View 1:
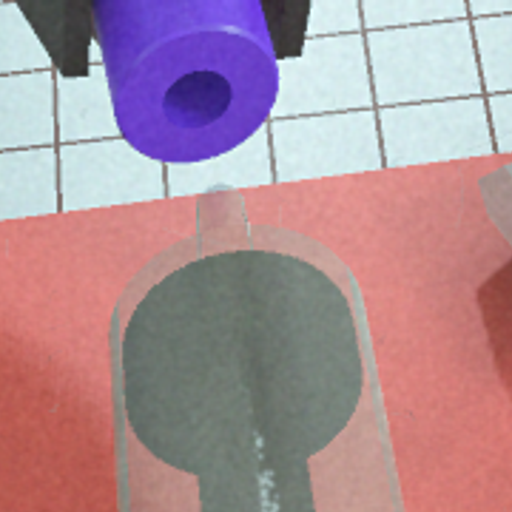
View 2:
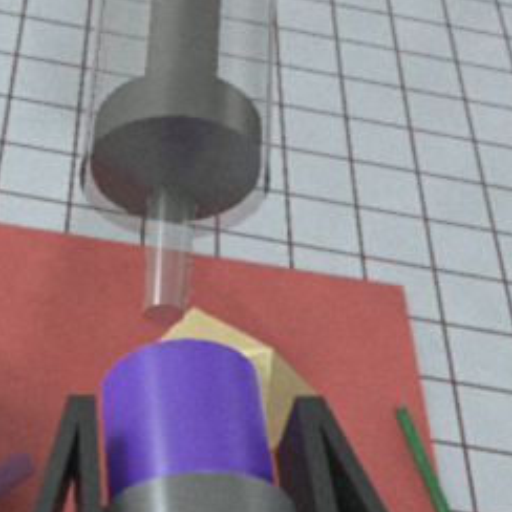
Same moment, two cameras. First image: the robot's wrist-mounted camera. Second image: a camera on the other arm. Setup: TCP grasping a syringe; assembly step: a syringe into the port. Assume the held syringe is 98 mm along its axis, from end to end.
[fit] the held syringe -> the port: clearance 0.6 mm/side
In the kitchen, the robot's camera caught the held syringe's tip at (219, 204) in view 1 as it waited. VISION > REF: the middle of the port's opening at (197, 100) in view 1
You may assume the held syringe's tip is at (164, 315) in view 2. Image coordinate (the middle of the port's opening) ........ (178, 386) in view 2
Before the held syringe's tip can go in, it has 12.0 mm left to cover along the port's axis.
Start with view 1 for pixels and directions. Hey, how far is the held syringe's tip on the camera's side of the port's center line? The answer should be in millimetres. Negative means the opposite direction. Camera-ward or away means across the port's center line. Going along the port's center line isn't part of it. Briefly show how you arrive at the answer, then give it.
View 1: tip at (219, 204), port at (197, 100)
View 2: tip at (164, 315), port at (178, 386)
Let g be the gap along the axis, d the offset away from view 1's camera, and s the offset to the right in view 1
s ≈ -0.3 mm
In view 1 it looks 9.8 mm out along the axis: 0.67 g + 0.74 d = 9.8
In view 2 it looks 8.3 mm out along the axis: 0.79 g - 0.54 d + 0.28 s = 8.3
Solving: g = 12.1 mm, d = 2.2 mm
Answer: -2.2
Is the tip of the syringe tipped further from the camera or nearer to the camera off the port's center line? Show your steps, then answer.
If it were straight, the syringe would be seen about 46° from end-on
It's seen about 36° from end-on
Its tail end leans 46 - 36 = 10° nearer to the camera, so its tip points further from the camera
Answer: Further
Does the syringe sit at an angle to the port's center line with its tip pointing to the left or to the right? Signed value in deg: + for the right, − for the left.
4
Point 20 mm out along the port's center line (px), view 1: (233, 248)
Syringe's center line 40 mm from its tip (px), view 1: (255, 498)
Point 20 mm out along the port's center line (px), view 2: (163, 250)
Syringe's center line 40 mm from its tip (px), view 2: (182, 54)
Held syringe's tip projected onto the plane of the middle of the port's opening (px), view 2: (173, 398)
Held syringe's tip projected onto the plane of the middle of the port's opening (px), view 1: (198, 118)
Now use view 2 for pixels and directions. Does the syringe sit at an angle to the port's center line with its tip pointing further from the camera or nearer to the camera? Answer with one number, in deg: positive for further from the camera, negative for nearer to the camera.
8
